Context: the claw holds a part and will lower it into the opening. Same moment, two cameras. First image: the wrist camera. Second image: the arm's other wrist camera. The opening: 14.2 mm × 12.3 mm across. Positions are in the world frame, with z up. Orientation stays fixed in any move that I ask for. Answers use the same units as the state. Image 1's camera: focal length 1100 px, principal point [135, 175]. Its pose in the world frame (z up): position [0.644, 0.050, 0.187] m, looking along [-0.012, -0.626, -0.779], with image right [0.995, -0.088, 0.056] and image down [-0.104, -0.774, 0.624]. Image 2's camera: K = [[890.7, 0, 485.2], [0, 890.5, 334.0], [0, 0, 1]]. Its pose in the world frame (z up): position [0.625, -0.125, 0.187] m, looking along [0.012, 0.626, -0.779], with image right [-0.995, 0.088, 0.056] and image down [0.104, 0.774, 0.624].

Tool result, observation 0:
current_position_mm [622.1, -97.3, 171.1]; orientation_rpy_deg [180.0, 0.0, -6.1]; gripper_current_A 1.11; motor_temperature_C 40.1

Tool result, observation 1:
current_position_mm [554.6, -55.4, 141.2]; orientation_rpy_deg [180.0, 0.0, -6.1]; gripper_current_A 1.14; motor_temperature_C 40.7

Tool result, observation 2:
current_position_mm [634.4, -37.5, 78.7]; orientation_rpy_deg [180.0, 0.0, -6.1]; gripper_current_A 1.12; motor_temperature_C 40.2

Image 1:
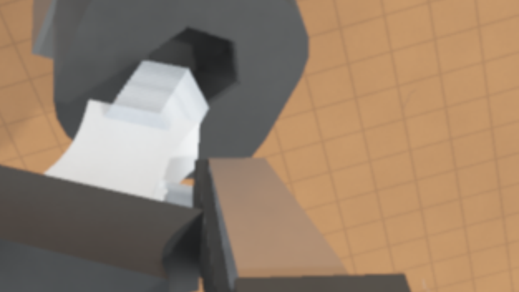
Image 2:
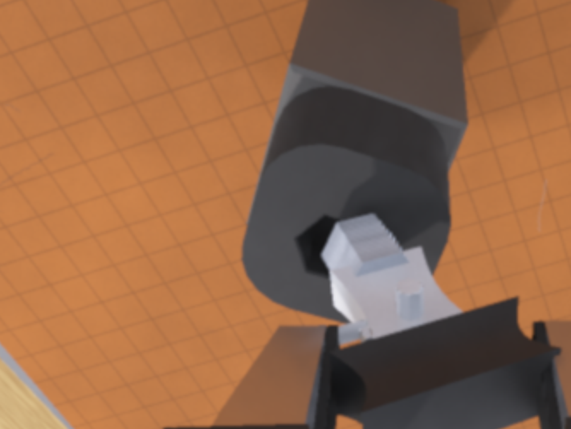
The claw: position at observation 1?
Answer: [554.6, -55.4, 141.2]

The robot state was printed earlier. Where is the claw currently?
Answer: [634.4, -37.5, 78.7]

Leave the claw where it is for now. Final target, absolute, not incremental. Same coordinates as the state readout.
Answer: [634.4, -37.5, 78.7]
